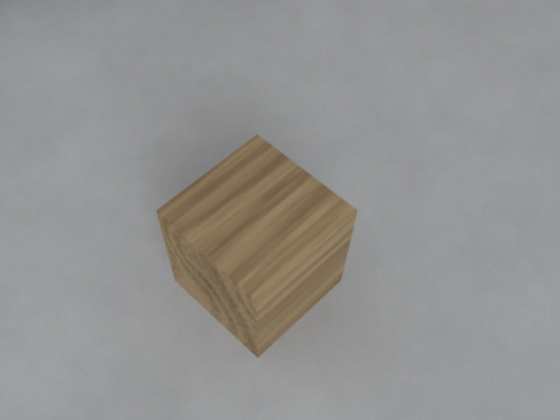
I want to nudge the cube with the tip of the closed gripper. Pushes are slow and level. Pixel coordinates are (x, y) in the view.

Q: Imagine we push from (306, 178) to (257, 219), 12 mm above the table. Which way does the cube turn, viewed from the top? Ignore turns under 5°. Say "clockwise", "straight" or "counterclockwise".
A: counterclockwise
